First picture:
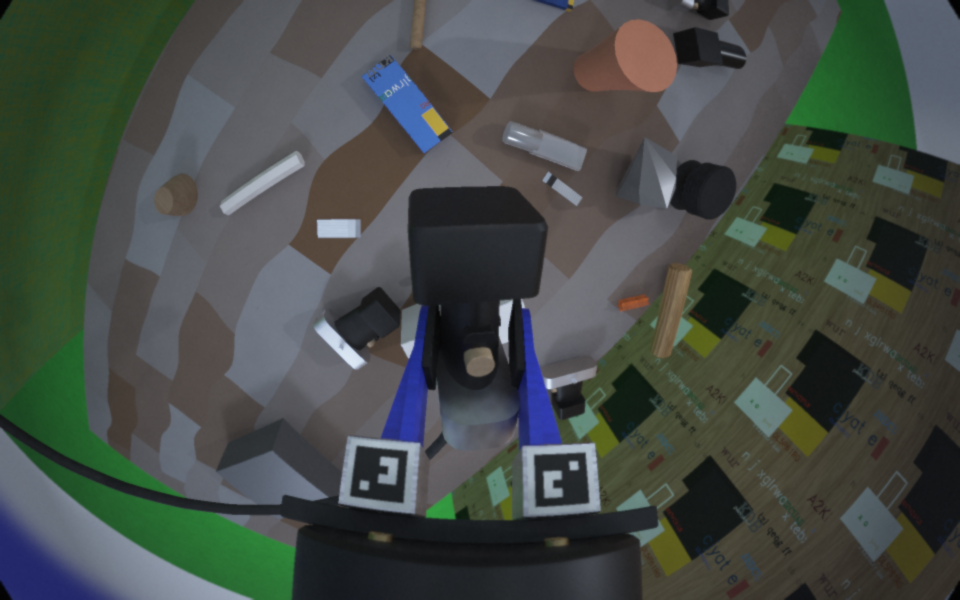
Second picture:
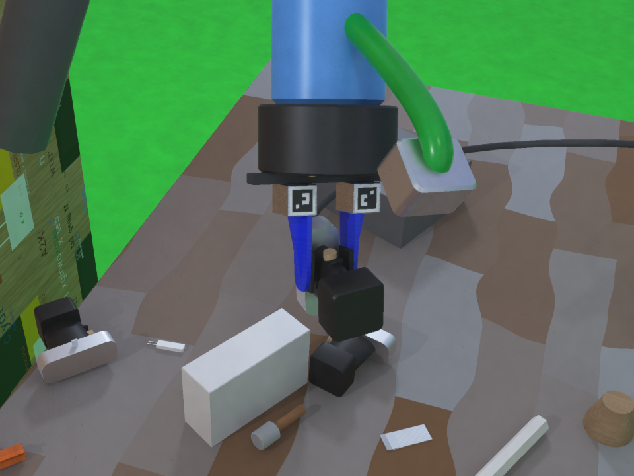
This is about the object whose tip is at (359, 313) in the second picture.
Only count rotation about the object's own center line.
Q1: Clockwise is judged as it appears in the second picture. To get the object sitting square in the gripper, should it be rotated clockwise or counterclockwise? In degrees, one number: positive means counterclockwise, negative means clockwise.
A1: -11

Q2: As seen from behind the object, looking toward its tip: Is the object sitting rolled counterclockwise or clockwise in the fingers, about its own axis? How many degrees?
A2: 11 degrees clockwise
